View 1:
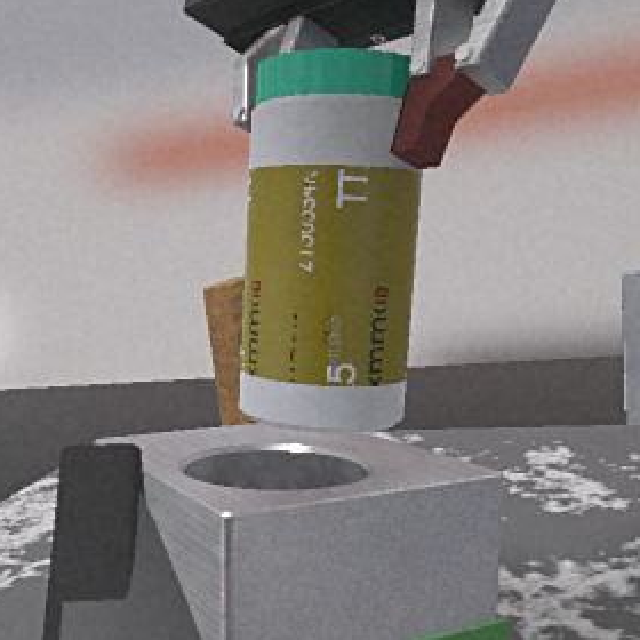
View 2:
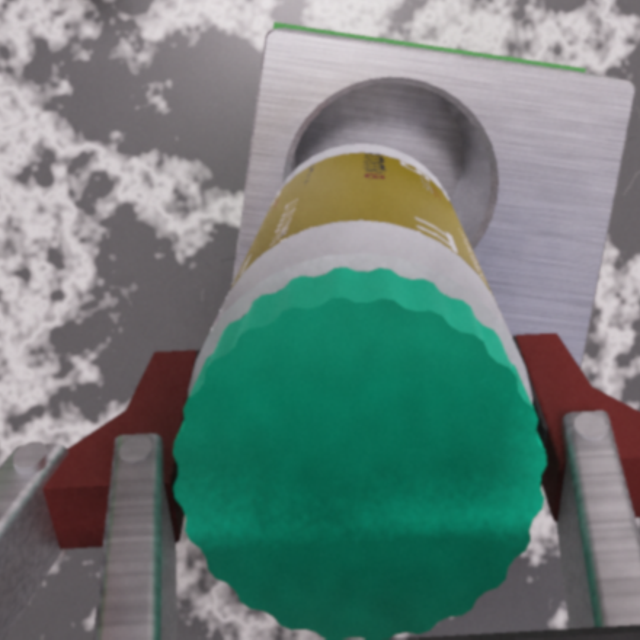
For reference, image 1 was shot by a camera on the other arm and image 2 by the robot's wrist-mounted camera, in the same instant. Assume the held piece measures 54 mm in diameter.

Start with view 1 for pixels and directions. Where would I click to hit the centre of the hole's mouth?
(275, 464)
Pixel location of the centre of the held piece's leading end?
(319, 415)
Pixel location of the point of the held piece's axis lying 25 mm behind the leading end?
(324, 341)
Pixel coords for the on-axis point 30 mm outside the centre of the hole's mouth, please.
(275, 376)
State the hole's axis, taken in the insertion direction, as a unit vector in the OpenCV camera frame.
[0.01, 0.99, 0.14]
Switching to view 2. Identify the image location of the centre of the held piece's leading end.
(361, 235)
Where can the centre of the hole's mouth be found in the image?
(391, 184)
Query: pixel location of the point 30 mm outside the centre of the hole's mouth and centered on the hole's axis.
(401, 209)
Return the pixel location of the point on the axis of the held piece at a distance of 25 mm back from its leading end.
(361, 265)
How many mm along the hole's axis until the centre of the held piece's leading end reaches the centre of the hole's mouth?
17.1 mm
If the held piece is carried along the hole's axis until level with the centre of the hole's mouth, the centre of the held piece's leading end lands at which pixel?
(358, 220)
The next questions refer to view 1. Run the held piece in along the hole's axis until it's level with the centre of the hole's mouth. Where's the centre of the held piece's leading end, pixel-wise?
(318, 465)
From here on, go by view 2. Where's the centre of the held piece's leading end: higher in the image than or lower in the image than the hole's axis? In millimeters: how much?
Lower, 11.0 mm
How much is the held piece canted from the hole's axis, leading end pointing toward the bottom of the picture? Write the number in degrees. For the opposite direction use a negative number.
-1
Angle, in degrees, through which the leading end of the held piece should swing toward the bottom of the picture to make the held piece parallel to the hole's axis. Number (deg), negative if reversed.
1
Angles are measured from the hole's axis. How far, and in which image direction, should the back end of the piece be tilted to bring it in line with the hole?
3° to the right
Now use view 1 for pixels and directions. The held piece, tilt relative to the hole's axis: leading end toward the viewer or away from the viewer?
Away
